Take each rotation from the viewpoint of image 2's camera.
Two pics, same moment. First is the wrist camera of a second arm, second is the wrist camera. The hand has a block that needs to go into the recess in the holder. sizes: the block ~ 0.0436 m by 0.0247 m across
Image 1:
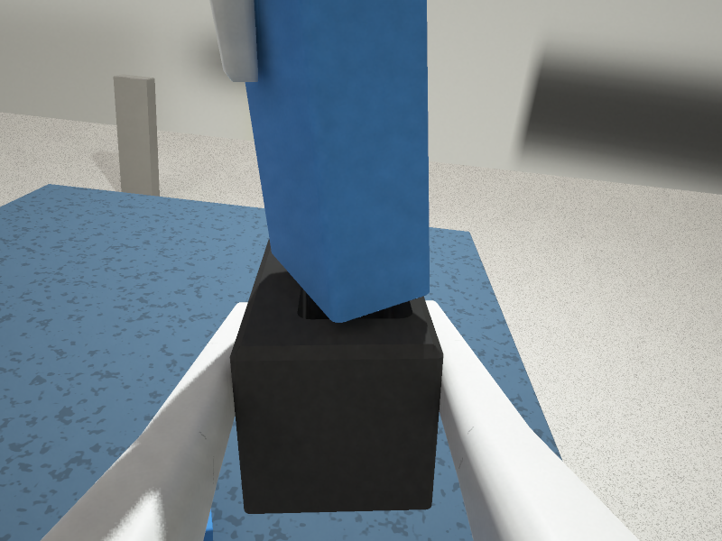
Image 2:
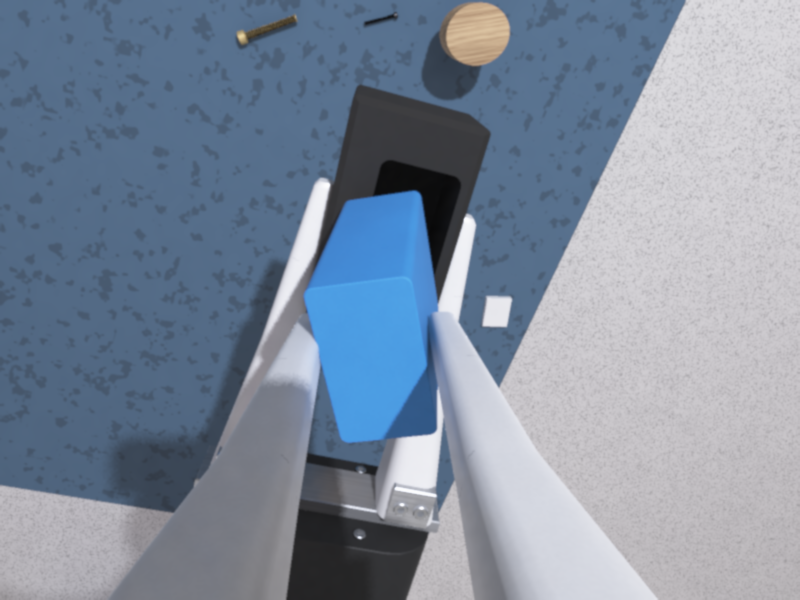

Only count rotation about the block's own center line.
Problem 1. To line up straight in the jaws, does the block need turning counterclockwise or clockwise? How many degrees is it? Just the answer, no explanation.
clockwise, 10°
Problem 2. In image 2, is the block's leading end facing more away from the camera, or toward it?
away
